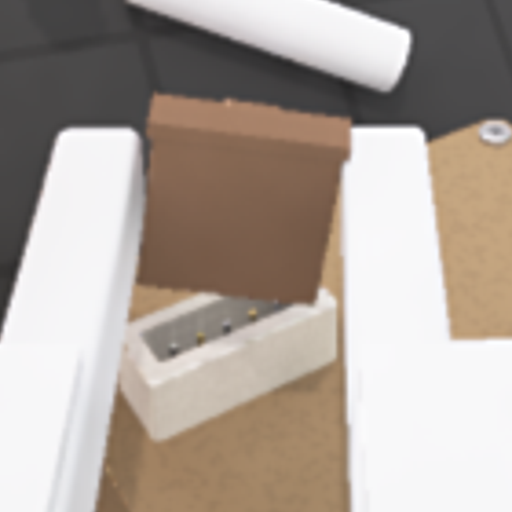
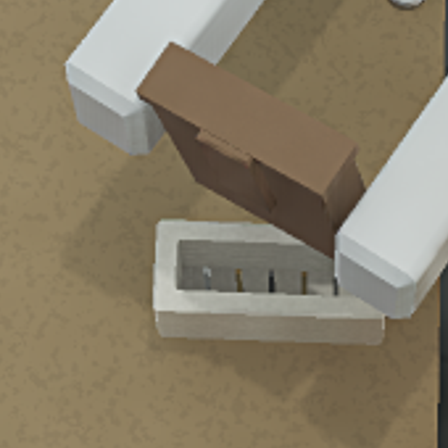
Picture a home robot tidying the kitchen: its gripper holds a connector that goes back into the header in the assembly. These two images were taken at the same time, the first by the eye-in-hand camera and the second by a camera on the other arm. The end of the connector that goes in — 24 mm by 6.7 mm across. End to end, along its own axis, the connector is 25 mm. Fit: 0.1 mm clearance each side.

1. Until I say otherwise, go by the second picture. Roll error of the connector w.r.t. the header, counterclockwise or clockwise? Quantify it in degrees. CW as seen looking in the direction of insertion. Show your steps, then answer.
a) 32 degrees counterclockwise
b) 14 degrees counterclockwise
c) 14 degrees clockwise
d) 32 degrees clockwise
Across its leading end, its midline runs from (272, 225) to (301, 181)
Matched to the header, that would run from (285, 229) to (287, 178)
So it's rolled about 32° clockwise
So: d
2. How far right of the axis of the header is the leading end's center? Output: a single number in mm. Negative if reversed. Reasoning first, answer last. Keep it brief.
Leading end at (286, 203), header at (271, 268)
Gap along the axis ≈ 10.6 mm
Pushed straight in, it lands at (287, 234)
Its miss has a component of 16.8 px right
Scale that way ≈ 7.84 px/mm
Offset = 16.8 / 7.84 = 2.1 mm
So: 2.1
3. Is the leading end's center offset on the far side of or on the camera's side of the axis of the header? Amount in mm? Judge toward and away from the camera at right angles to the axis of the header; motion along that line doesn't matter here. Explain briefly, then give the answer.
The second picture: leading end at (286, 203), header at (271, 268)
The first picture: leading end at (227, 282), header at (226, 315)
Let g be the gap along the axis, d the offset away from the second picture's camera, and s the offset to the right in the second picture
s ≈ 2.1 mm
In the second picture it looks 7.9 mm out along the axis: 0.34 g + 0.94 d - 0.01 s = 7.9
In the first picture it looks 4.3 mm out along the axis: 0.73 g - 0.6 d - 0.34 s = 4.3
Solving: g = 10.6 mm, d = 4.6 mm
So: far side, 4.6 mm
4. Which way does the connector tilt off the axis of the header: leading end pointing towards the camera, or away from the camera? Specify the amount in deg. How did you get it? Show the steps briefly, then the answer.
Leading end at (286, 203)
20 mm back along its center line: (253, 135)
If it were straight, that would be at (286, 137)
The difference has a component of 3.4 px away from the camera
At about 8.15 px/mm, that's 3.4 / 8.15 = 0.4 mm
Its rear end leans asin(0.4 / 20) = 1° that way, so its leading end points towards the camera
So: towards, 1 degree
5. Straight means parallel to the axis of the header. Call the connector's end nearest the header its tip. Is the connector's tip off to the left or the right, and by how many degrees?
The right, 10°
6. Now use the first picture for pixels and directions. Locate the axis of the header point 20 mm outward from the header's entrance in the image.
(220, 203)
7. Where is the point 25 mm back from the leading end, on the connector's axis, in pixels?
(252, 121)
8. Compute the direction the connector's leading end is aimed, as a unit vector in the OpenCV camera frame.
[-0.15, 0.90, 0.42]
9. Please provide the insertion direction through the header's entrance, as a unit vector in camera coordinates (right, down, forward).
[0.01, 0.87, 0.50]
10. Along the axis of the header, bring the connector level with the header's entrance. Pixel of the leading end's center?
(230, 340)
